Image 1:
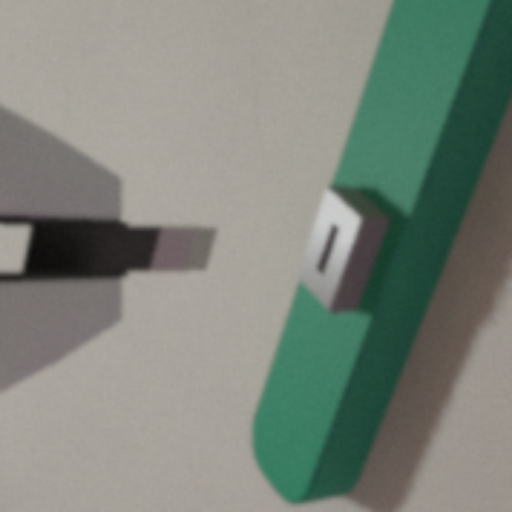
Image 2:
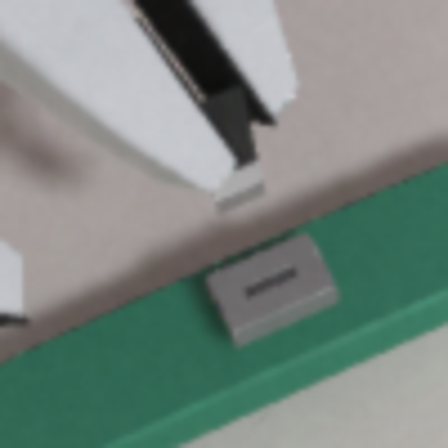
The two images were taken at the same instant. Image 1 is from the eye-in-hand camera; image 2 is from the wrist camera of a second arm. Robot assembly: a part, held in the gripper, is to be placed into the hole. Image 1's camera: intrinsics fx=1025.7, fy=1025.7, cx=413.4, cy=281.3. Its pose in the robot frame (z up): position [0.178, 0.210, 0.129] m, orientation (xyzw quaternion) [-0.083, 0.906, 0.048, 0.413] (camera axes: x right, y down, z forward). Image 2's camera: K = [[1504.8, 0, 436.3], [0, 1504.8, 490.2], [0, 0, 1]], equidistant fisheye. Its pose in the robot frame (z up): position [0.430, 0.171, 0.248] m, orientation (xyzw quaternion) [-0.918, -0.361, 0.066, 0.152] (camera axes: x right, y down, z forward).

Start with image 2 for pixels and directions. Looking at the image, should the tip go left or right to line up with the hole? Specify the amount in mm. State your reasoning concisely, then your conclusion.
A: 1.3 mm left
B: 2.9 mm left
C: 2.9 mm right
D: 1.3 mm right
Tip at (242, 203), hole at (269, 281)
Gap along the axis ≈ 25.0 mm
Pushed straight in, it lands at (260, 275)
Its miss has a component of 7.7 px left
Scale that way ≈ 5.82 px/mm
Offset = 7.7 / 5.82 = 1.3 mm
Final answer: D

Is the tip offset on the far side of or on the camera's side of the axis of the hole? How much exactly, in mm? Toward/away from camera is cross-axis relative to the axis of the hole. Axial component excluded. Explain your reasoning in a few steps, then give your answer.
Image 2: tip at (242, 203), hole at (269, 281)
Image 1: tip at (211, 249), hole at (327, 249)
Let g be the gap along the axis, d the offset away from image 2's camera, and s the offset to the right in image 2
s ≈ -1.3 mm
In image 2 it looks 13.0 mm out along the axis: 0.47 g + 0.88 d = 13.0
In image 1 it looks 19.0 mm out along the axis: 0.81 g - 0.44 d + 0.39 s = 19.0
Solving: g = 24.9 mm, d = 1.5 mm
Final answer: far side, 1.5 mm

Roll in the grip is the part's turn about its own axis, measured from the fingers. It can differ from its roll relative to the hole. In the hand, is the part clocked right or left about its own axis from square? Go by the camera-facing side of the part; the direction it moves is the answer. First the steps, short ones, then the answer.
Across its tip, its midline runs from (218, 213) to (265, 192)
Square in the fingers, that would run from (227, 221) to (257, 184)
So it's rolled about 30° left
Final answer: left
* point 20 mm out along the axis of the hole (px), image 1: (231, 248)
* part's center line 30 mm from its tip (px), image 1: (27, 248)
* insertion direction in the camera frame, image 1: [0.76, -0.02, 0.65]
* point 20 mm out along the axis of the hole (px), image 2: (256, 224)
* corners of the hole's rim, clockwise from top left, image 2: (242, 287), (292, 265), (296, 274), (247, 296)
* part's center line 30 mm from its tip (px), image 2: (215, 96)
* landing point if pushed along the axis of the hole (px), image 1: (334, 249)

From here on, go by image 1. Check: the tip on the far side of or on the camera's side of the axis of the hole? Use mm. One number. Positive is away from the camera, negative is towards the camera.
-2.0

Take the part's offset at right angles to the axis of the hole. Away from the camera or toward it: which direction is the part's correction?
Away from the camera.
